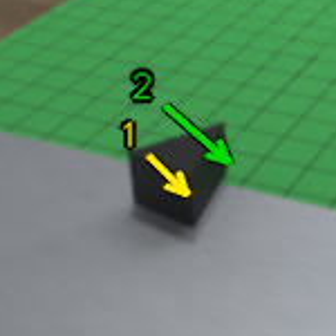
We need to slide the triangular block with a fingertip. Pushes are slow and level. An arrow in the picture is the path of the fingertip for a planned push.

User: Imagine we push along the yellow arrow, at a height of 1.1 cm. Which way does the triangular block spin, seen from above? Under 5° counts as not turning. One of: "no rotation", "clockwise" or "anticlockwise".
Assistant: anticlockwise
